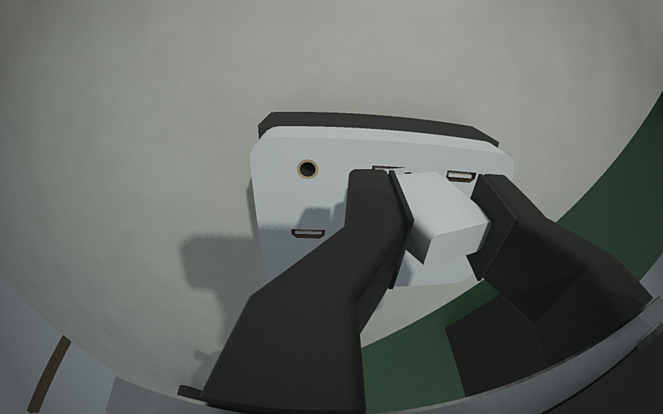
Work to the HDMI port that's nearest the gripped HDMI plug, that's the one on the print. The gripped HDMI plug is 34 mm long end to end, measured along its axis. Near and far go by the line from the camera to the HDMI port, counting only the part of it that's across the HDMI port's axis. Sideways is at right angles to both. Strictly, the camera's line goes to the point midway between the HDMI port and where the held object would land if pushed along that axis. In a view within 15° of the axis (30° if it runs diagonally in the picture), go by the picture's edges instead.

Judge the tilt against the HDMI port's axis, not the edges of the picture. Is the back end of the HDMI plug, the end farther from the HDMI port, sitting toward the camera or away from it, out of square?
Away from it
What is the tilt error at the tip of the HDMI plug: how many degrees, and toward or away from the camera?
9° toward the camera
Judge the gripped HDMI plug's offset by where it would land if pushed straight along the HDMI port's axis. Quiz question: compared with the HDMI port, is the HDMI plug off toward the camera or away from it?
Toward it
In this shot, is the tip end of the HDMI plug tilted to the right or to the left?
It's tilted to the left.
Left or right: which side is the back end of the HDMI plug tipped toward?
Right
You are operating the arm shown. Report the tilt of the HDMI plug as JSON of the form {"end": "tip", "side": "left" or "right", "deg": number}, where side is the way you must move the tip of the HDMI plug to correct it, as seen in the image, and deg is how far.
{"end": "tip", "side": "right", "deg": 11}
